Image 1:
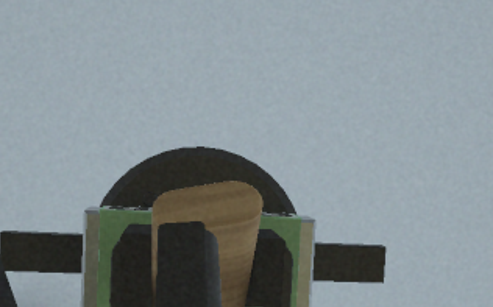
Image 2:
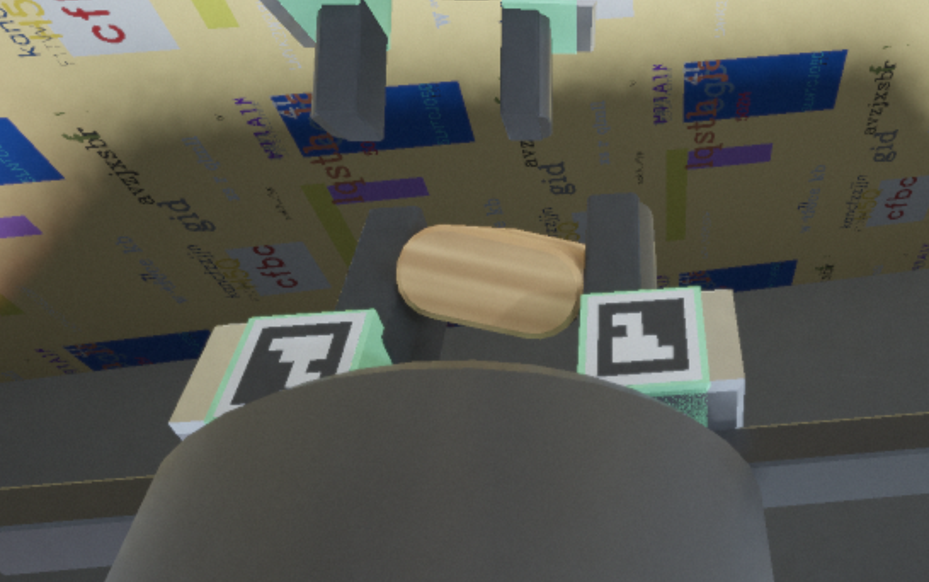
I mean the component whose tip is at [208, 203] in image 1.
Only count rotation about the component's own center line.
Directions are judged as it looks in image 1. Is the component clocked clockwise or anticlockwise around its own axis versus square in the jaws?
Anticlockwise
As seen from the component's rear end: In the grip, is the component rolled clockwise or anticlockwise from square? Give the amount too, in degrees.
16 degrees clockwise
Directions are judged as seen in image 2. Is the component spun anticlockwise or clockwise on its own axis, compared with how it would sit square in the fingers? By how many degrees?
16 degrees clockwise
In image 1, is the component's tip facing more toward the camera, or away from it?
Toward
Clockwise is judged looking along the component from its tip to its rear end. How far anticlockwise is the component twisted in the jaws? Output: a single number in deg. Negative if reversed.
16
